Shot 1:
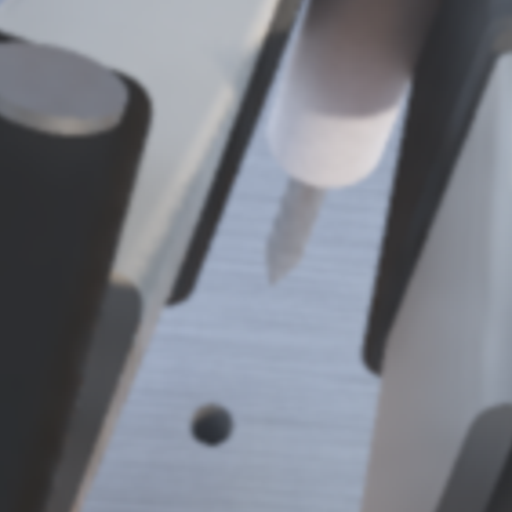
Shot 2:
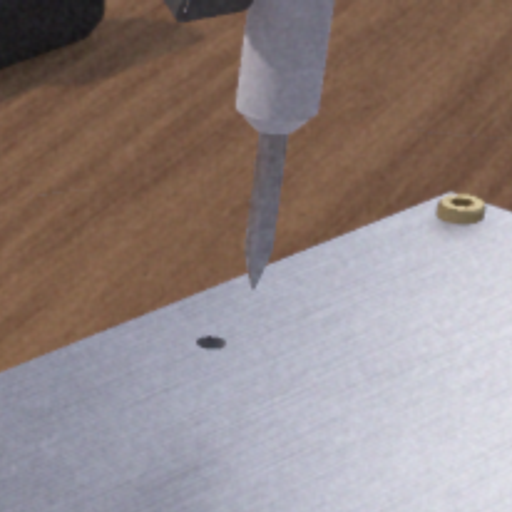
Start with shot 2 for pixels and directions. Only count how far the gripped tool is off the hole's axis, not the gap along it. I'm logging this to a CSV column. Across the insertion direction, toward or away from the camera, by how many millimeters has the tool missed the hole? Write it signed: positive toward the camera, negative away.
6.0

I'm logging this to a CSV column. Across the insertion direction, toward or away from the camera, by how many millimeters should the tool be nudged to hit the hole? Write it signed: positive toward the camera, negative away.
-6.0

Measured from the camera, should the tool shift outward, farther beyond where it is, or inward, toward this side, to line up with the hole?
Outward

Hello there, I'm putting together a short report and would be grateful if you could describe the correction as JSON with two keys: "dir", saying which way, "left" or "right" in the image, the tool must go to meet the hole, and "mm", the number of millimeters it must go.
{"dir": "left", "mm": 3.8}
